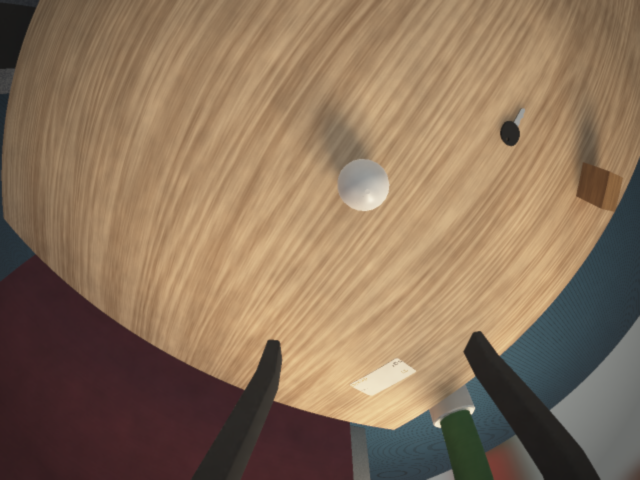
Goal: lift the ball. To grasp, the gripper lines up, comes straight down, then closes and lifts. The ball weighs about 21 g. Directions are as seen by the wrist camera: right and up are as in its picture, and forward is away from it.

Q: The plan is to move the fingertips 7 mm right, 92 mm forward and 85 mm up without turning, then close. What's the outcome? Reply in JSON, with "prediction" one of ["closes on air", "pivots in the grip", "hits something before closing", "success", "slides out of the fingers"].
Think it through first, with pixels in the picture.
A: Open fingertips: (307, 191) and (416, 195)
Their height above the table: 24 mm
Way in: clear.
The fingers overlap it by 17 mm from their tips.
Width at the pads: 38 mm
Once gripped, the pads press on it about 10° from head-on.
Weight: about 21 g
Center of mass: (363, 184), 5 mm horizontally from the middle of where it's gripped
The pads can hold that.
Answer: {"prediction": "success"}
